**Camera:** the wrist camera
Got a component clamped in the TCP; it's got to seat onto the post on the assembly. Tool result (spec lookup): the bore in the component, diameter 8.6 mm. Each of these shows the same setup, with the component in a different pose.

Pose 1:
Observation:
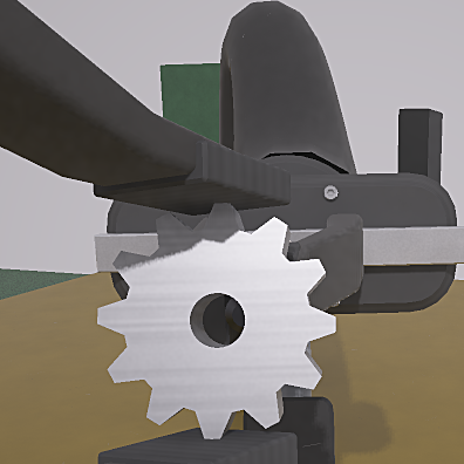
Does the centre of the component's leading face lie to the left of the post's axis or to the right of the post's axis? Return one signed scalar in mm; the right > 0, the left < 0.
-2
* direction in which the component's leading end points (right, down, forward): [-0.04, 0.03, 1.00]

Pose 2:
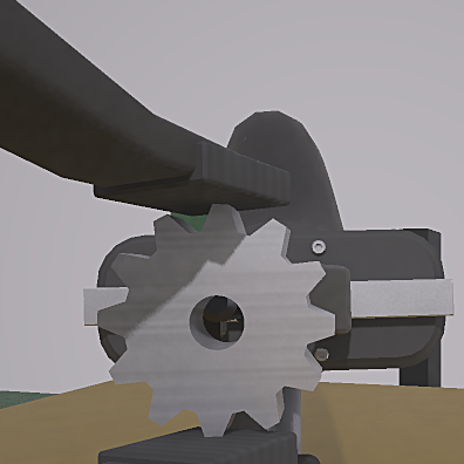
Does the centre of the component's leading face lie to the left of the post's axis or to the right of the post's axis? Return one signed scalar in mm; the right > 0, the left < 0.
3
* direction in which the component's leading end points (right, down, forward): [-0.03, -0.05, 1.00]

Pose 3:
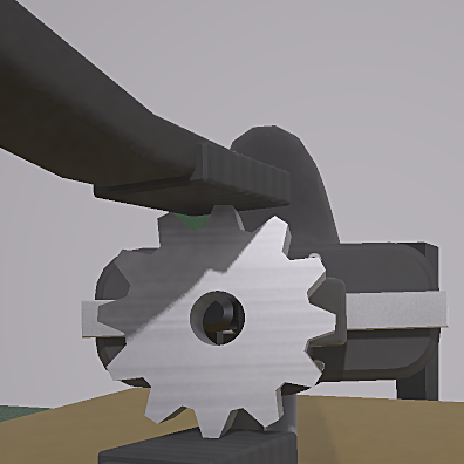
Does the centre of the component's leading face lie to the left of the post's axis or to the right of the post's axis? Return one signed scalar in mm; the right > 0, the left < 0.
4
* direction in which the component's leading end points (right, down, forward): [-0.04, 0.09, 0.99]
